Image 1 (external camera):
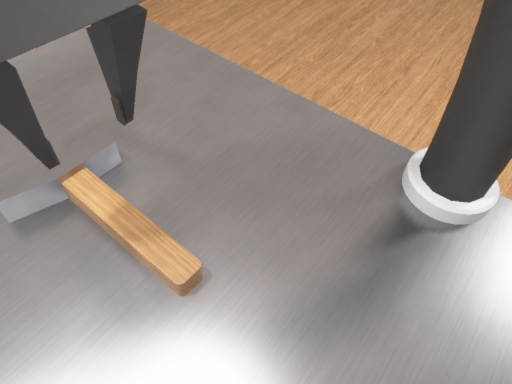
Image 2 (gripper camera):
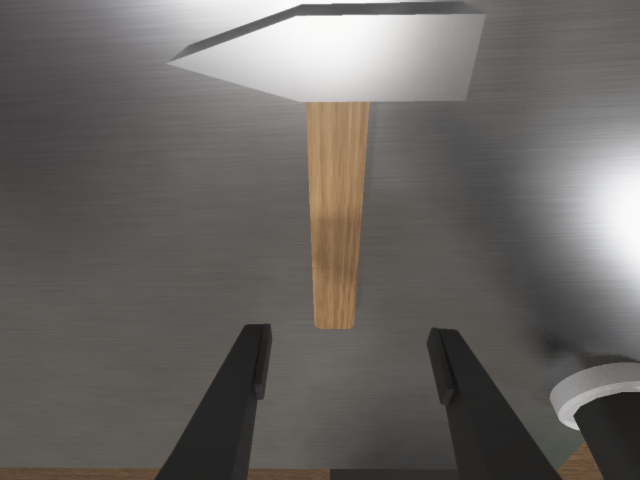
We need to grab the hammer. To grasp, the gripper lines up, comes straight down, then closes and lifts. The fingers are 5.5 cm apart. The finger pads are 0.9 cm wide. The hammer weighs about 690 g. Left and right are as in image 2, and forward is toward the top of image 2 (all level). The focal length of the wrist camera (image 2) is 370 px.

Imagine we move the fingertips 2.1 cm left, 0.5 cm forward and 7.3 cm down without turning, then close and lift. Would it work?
No

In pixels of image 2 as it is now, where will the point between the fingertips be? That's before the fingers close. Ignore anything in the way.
(301, 202)

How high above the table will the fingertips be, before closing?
2.8 cm
